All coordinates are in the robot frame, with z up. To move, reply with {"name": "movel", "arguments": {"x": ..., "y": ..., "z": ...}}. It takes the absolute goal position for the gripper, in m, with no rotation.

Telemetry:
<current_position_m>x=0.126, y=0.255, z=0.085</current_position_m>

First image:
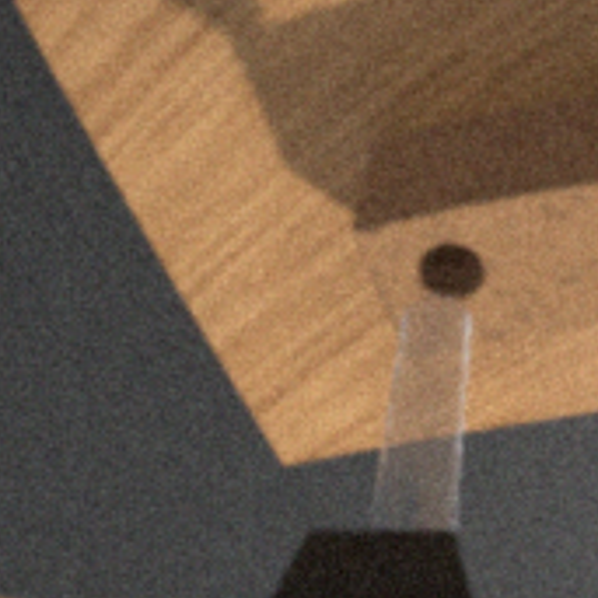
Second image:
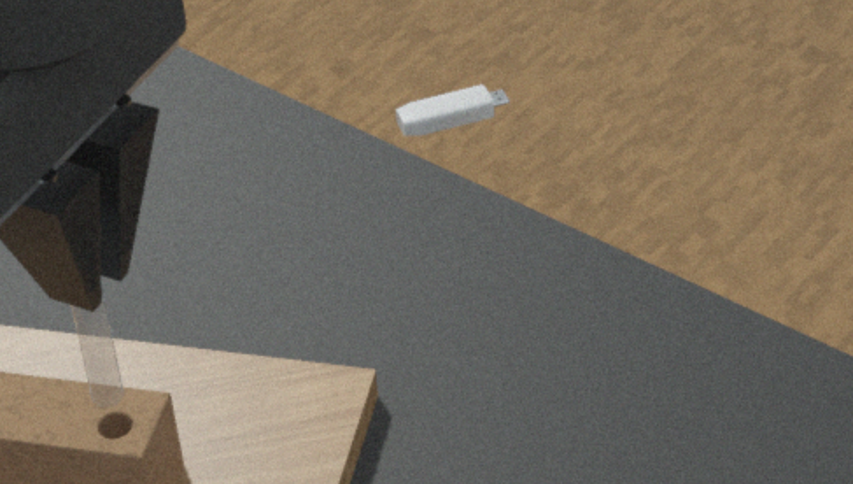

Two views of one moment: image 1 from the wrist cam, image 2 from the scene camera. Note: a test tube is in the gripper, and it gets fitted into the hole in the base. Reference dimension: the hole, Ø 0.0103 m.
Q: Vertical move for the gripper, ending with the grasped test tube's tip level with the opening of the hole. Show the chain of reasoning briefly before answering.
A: Now at x=0.126, y=0.255, z=0.085
Move by x=0.000, y=0.000, z=-0.014
x: 0.126 + 0.000 = 0.126
y: 0.255 + 0.000 = 0.255
z: 0.085 - 0.014 = 0.071
Final answer: {"name": "movel", "arguments": {"x": 0.126, "y": 0.255, "z": 0.071}}
